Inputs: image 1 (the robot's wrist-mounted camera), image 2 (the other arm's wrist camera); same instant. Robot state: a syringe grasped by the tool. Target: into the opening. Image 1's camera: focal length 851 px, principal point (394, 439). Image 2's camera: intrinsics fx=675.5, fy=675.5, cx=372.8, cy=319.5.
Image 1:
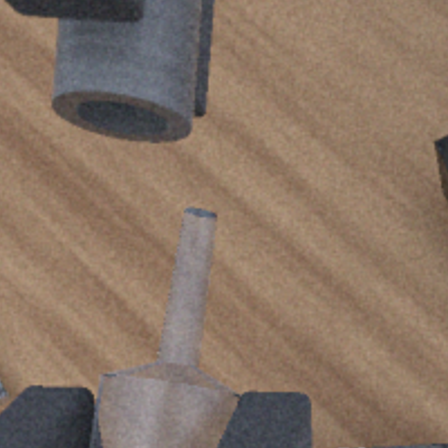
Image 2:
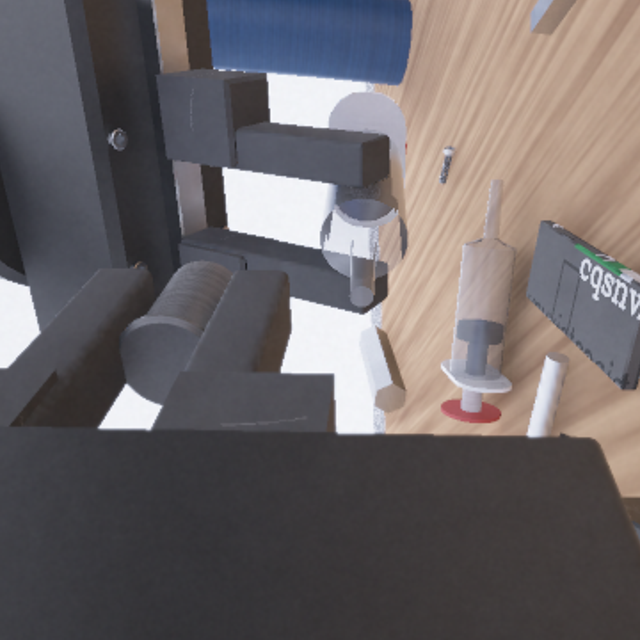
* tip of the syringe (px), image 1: (200, 212)
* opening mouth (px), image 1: (123, 118)
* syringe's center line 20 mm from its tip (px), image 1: (179, 352)
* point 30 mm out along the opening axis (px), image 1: (102, 398)
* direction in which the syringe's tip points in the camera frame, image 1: [0.14, -0.99, 0.03]
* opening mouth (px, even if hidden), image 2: (207, 295)
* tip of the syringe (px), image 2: (361, 296)
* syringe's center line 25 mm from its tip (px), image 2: (363, 240)
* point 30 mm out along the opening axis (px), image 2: (239, 237)
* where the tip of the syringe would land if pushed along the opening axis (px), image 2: (361, 301)
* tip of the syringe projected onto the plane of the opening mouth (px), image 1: (202, 198)
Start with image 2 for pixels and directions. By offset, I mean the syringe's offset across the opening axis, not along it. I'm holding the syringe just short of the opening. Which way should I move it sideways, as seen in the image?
Left.
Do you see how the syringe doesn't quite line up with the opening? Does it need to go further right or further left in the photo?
It needs to go further left.
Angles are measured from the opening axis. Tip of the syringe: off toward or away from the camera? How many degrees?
Away, 3°
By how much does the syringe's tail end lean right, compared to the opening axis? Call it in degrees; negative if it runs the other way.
-3
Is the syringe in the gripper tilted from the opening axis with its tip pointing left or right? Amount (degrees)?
3° right
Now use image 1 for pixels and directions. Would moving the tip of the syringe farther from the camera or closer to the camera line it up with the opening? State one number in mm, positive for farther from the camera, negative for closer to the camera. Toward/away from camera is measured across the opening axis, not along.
-28
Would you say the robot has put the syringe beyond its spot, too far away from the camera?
Yes
